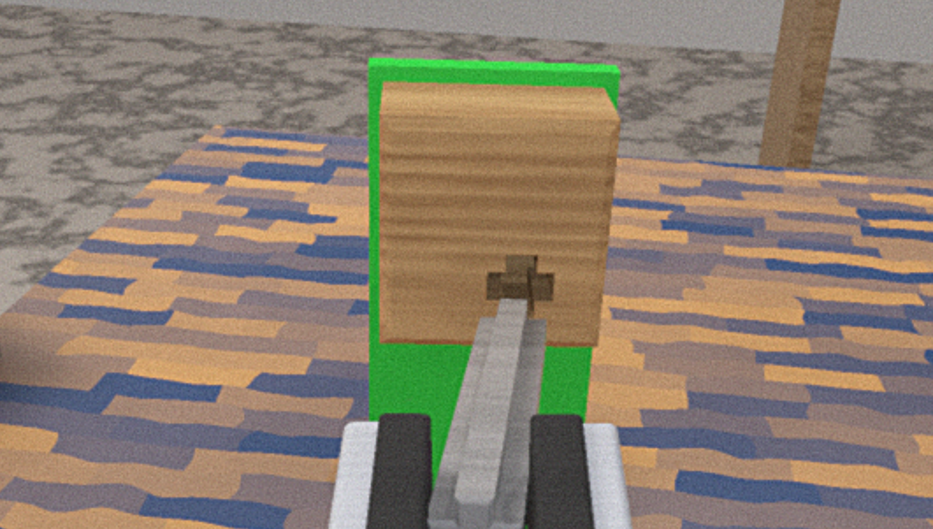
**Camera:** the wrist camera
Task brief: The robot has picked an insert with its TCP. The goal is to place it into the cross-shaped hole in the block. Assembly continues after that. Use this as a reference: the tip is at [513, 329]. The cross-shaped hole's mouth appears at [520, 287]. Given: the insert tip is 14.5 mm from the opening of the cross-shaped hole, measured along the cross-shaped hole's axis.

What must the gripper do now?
Swing the insert's back end 6 degrees right and 7 degrees away from the camera, pivoting on its tip. Roll it 2 degrees clockwise, as seen from its back end. Shift the insert 2.1 mm right. Then guide it straight in.

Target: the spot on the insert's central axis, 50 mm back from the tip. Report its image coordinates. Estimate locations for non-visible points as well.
[485, 477]

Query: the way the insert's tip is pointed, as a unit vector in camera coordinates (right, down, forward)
[0.11, -0.40, 0.91]

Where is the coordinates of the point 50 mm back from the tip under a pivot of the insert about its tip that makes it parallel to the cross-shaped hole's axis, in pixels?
[541, 515]

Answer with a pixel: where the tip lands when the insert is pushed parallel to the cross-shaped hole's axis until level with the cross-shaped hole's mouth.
[507, 291]
